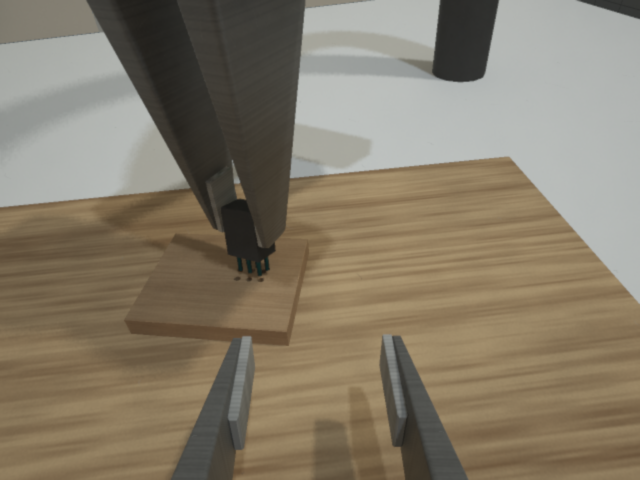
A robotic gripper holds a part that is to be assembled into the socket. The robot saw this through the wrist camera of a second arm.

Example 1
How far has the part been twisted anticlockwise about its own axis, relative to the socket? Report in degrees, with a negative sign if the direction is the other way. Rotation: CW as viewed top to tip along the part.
-23

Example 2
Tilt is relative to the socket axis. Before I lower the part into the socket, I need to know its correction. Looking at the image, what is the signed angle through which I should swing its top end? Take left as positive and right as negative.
4°

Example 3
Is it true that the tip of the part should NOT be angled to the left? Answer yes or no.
yes

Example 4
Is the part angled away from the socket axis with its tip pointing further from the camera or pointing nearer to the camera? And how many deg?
15 deg nearer
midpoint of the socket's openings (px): x=250, y=274
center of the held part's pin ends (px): x=254, y=269
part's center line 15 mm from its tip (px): x=249, y=237
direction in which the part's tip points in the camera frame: [0.05, 0.90, 0.42]
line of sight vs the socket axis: 46 deg
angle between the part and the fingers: 15 deg
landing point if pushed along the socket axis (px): x=255, y=273
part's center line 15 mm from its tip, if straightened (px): x=248, y=242
